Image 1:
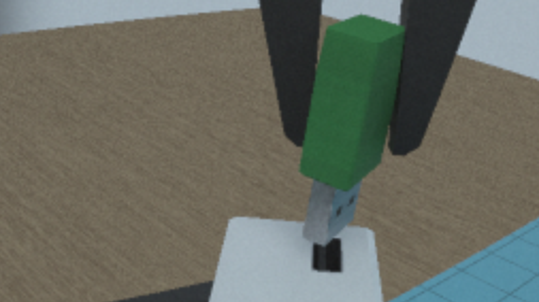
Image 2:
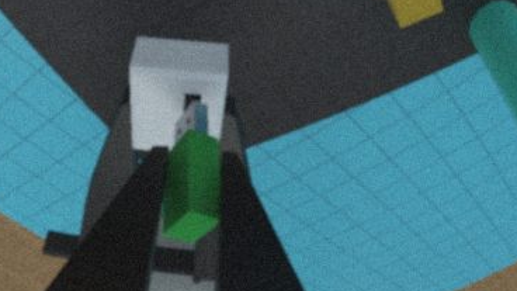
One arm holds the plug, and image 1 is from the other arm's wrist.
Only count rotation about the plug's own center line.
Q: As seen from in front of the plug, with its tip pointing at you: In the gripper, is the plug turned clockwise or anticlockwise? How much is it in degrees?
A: 26 degrees anticlockwise
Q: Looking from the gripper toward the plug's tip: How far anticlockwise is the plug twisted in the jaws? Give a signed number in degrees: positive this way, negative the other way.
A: -26
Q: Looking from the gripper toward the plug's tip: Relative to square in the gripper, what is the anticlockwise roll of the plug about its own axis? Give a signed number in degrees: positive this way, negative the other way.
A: -26
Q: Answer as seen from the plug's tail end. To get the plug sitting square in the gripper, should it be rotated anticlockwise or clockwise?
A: anticlockwise
